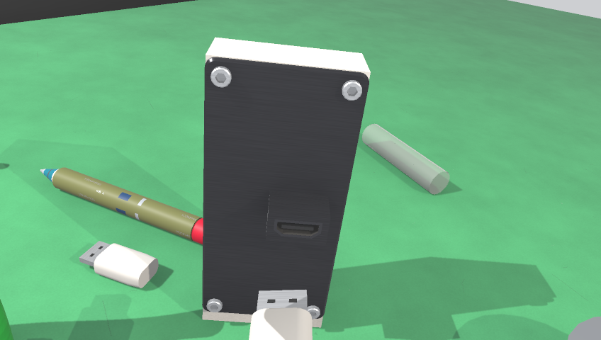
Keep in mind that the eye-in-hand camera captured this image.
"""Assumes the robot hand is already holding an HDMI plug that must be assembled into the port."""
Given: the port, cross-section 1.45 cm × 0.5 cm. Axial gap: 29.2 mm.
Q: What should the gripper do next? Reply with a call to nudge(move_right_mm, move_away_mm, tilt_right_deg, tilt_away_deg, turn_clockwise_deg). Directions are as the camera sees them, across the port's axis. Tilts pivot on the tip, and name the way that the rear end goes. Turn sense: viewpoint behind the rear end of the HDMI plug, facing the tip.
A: nudge(4.5, -1.8, 1, -2, 10)
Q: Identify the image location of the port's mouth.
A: [297, 229]
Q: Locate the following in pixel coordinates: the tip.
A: [283, 295]
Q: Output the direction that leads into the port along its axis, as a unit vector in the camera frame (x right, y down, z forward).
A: [-0.01, -0.50, 0.86]
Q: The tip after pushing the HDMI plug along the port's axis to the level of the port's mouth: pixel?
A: [284, 233]
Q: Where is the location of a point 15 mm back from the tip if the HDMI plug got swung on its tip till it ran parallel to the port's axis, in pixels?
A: [282, 336]
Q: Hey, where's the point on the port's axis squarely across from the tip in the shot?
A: [298, 290]
